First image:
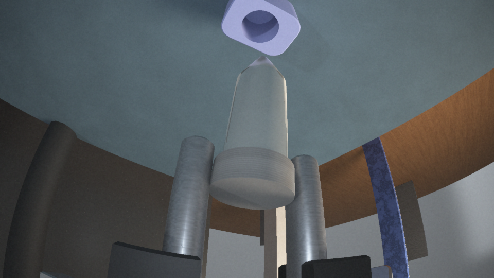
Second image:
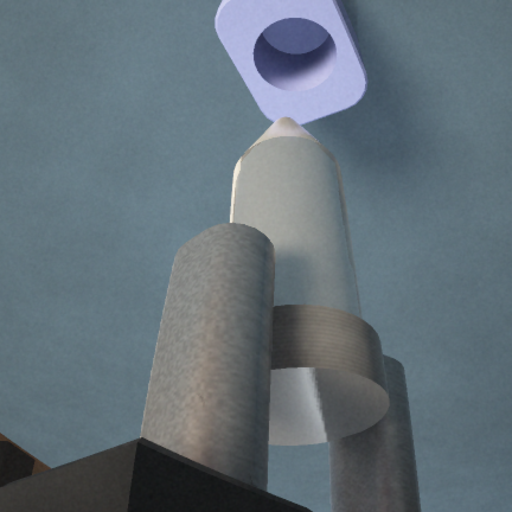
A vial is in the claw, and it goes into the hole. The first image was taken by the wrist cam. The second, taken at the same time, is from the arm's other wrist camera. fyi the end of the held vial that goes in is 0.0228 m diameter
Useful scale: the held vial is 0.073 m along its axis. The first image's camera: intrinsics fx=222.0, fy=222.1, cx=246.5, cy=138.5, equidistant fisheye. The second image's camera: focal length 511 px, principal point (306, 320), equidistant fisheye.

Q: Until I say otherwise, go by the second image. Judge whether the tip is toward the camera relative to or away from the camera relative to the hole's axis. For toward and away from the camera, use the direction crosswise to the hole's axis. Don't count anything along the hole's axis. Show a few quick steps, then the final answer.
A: The second image: tip at (285, 126), hole at (295, 55)
The first image: tip at (263, 60), hole at (260, 27)
Let g be the gap along the axis, d the offset away from the second image's camera, and s the offset to the right in the second image
s ≈ -1.9 mm
In the second image it looks 17.4 mm out along the axis: 0.38 g + 0.92 d + 0.01 s = 17.4
In the first image it looks 17.8 mm out along the axis: 0.44 g - 0.75 d + 0.48 s = 17.8
Solving: g = 43.9 mm, d = 0.8 mm
So: Away

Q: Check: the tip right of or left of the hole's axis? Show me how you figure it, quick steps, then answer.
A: Tip at (285, 126), hole at (295, 55)
Gap along the axis ≈ 43.4 mm
Pushed straight in, it lands at (288, 57)
Its miss has a component of 6.1 px left
Scale that way ≈ 3.26 px/mm
Offset = 6.1 / 3.26 = 1.9 mm
So: Left

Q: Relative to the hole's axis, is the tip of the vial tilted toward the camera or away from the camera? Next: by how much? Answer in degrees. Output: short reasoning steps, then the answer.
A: If it were straight, the vial would be seen about 31° from end-on
It's seen about 34° from end-on
Its tail end leans 34 - 31 = 3° away from the camera, so its tip points toward the camera
So: 3° toward
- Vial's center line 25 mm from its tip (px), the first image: (260, 92)
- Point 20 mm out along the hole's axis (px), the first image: (260, 41)
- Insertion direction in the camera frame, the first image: [0.03, -0.82, 0.57]
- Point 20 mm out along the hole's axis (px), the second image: (294, 82)
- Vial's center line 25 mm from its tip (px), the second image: (287, 194)
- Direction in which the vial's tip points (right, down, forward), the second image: [-0.05, -0.82, 0.57]
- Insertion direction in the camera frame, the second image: [-0.01, -0.79, 0.61]
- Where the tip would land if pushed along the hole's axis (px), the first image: (261, 24)
